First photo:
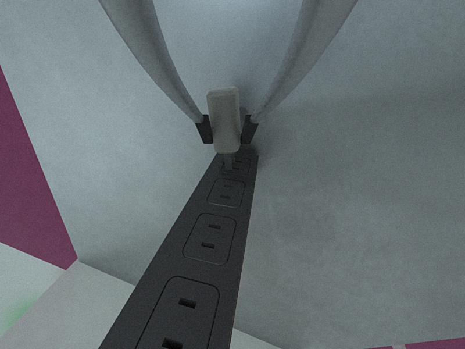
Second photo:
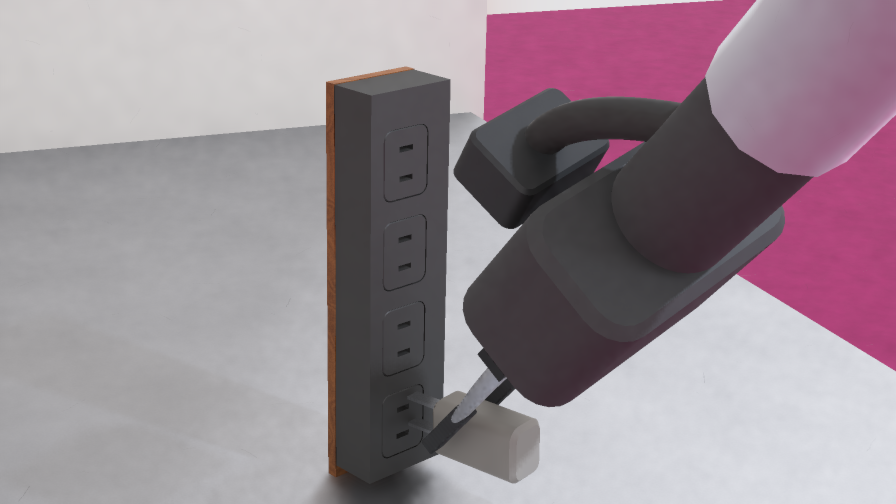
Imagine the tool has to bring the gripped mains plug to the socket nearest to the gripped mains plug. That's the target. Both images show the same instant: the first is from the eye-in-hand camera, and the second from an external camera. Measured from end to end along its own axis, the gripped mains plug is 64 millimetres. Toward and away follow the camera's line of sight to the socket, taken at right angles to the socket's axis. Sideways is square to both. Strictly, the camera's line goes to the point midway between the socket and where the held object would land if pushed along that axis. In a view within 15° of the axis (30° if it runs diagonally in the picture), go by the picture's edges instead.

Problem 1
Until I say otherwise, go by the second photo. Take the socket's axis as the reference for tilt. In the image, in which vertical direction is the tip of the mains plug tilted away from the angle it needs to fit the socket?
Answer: Down
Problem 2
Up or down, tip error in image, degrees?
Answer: Down 4.3°
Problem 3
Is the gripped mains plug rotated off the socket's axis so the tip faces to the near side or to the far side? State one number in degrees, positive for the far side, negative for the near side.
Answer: -5.0
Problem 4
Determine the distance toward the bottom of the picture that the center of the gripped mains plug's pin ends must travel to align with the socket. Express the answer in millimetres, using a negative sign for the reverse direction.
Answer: +6.9
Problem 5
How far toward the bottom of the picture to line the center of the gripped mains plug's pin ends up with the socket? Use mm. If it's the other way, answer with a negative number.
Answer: +6.9
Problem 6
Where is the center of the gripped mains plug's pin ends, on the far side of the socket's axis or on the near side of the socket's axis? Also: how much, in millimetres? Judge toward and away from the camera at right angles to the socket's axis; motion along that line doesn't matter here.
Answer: Far side, 0.9 mm
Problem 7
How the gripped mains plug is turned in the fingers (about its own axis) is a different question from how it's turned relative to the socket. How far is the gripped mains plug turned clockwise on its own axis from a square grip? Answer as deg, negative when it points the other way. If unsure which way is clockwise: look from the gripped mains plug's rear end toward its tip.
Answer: +11.7
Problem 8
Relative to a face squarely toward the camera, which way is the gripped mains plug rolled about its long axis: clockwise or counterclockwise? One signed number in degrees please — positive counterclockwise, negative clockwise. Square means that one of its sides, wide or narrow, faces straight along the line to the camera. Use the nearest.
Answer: +33.9
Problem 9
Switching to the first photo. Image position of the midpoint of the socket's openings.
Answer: (236, 164)
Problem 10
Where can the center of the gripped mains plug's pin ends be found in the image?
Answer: (230, 166)
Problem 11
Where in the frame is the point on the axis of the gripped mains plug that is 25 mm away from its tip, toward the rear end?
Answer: (227, 140)
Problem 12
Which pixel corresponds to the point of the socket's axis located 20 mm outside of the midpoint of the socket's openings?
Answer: (237, 145)
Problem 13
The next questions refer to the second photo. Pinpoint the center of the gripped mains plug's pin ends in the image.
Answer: (411, 408)
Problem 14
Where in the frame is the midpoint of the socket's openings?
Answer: (402, 421)
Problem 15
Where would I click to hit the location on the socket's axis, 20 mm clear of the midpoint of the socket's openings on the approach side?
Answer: (433, 437)
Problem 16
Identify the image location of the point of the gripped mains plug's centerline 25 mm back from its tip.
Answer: (455, 424)
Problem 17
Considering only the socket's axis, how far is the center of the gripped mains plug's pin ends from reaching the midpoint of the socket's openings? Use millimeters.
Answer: 0.5 mm
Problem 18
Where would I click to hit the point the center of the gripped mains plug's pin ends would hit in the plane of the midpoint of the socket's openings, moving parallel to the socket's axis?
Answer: (411, 407)
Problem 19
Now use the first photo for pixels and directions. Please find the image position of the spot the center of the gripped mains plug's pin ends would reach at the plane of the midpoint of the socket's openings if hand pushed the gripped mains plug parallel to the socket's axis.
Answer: (230, 167)
